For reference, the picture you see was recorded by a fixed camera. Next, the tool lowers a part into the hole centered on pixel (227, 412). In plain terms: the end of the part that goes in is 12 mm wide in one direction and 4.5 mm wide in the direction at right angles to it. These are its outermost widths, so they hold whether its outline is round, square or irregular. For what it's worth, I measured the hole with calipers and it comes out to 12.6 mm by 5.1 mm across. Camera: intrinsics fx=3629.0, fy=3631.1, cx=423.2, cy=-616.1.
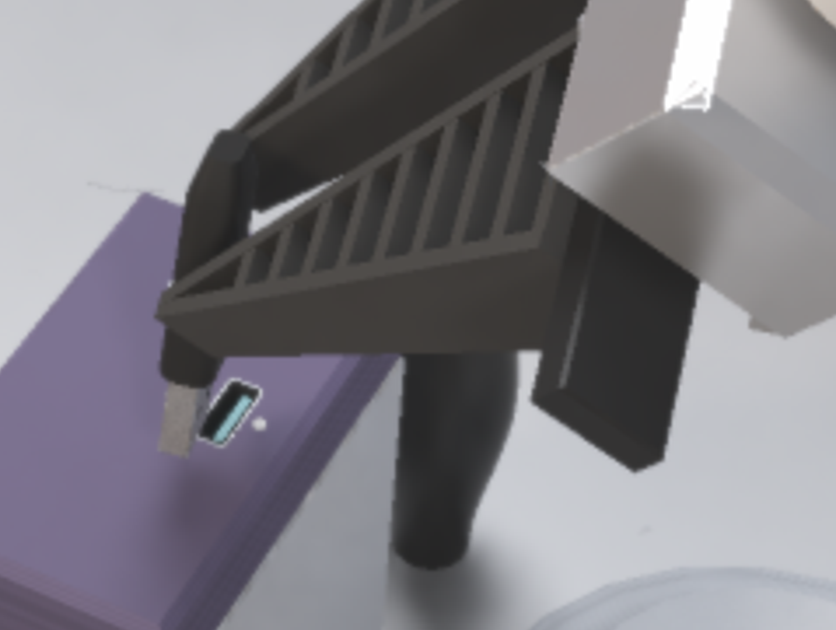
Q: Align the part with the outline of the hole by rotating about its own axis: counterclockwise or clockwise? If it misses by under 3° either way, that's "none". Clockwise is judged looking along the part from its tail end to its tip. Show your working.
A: Across its tip, its midline runs from (168, 429) to (198, 437)
Matched to the hole, that would run from (169, 427) to (196, 438)
So it's rolled about 12° counterclockwise
Final answer: Clockwise
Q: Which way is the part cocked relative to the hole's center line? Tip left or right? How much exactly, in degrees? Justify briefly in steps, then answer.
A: Tip at (183, 433)
30 mm back along its center line: (211, 251)
If it were straight, that would be at (189, 278)
The difference has a component of 20.8 px right
At about 7.1 px/mm, that's 20.8 / 7.1 = 2.9 mm
Its tail end leans asin(2.9 / 30) = 6° that way, so its tip points left
Final answer: 6° left
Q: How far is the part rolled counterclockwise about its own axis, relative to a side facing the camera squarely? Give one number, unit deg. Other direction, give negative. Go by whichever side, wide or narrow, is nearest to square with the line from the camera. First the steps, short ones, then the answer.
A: Across its tip, its midline runs from (168, 429) to (198, 437)
Square to the camera, that would run from (167, 430) to (198, 435)
So it's rolled about 10° clockwise
Final answer: -10
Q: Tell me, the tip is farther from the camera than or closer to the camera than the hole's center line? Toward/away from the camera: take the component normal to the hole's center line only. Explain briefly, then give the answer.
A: Tip at (183, 433), hole at (227, 412)
Gap along the axis ≈ 8.9 mm
Pushed straight in, it lands at (181, 477)
Its miss has a component of 66.1 px closer to the camera
Scale that way ≈ 5.13 px/mm
Offset = 66.1 / 5.13 = 12.9 mm
Final answer: Closer
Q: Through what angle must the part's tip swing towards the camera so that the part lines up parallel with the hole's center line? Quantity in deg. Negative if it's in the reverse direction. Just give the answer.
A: -13
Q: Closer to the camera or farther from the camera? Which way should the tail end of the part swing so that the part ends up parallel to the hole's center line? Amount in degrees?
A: 13° closer
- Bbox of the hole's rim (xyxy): [192, 379, 262, 446]
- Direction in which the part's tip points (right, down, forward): [-0.16, 0.94, 0.29]
